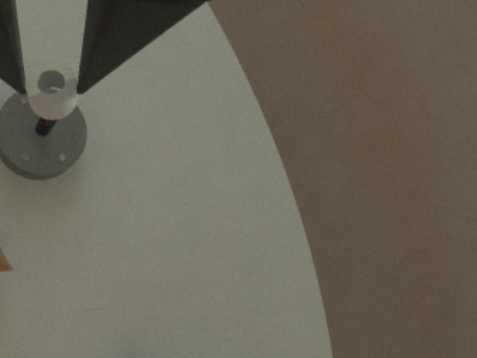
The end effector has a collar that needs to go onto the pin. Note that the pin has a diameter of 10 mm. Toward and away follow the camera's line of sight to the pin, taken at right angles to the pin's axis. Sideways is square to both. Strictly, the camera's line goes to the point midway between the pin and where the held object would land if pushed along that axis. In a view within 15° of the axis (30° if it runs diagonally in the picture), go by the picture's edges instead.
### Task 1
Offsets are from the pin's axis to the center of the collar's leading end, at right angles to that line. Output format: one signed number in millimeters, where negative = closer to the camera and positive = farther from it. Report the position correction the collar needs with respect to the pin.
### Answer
9

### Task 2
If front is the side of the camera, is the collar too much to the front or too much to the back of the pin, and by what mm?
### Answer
Too much to the front, 9 mm.

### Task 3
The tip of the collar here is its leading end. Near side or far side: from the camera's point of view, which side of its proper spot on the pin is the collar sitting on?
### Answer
Near side

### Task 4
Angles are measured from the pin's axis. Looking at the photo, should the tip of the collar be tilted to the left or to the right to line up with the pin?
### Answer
To the left.

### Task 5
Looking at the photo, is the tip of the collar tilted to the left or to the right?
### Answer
To the right.

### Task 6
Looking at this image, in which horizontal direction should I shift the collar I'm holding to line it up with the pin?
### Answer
To the right.
